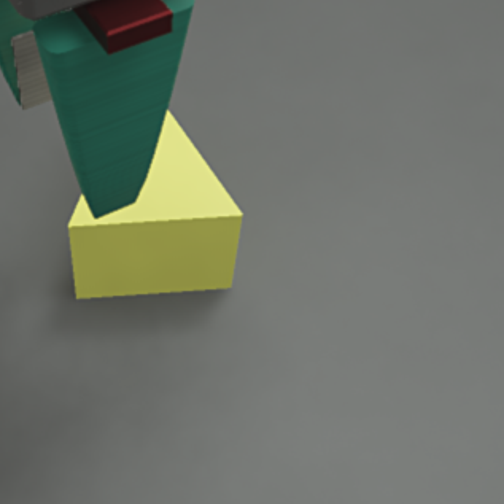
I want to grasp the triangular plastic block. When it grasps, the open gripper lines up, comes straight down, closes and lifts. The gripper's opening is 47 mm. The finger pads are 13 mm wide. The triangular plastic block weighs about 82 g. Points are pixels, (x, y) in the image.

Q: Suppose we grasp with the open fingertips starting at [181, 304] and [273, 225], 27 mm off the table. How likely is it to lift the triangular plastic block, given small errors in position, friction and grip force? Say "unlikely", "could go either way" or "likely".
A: could go either way
